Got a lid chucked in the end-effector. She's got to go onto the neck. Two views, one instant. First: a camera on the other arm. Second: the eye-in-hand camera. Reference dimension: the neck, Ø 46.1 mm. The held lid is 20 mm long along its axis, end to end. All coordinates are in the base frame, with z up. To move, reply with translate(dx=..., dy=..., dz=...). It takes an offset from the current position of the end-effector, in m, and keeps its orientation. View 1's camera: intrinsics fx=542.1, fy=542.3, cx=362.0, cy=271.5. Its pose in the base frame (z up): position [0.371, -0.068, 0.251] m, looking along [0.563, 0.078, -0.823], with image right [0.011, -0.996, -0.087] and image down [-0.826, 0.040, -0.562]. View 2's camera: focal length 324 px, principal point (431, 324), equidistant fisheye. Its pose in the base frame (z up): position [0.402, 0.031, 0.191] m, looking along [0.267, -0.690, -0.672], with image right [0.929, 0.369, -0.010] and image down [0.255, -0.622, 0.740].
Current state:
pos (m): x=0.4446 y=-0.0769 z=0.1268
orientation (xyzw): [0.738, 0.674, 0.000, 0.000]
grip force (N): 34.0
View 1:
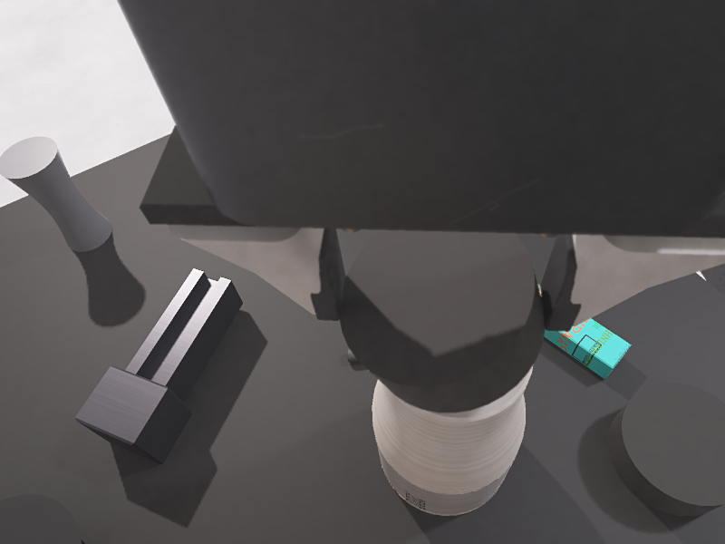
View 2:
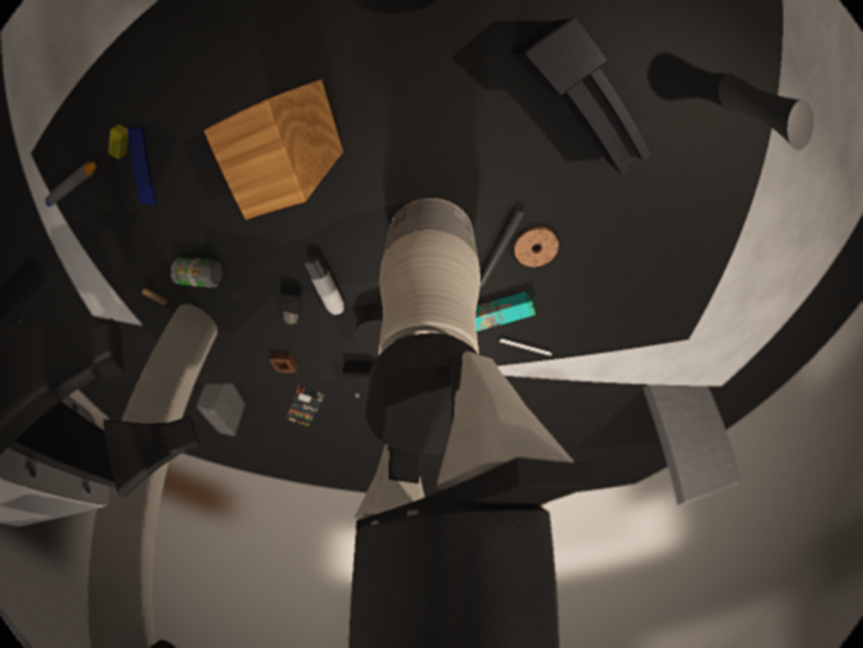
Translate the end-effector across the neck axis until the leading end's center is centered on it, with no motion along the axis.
translate(dx=0.0006, dy=-0.0017, dz=0.0000)
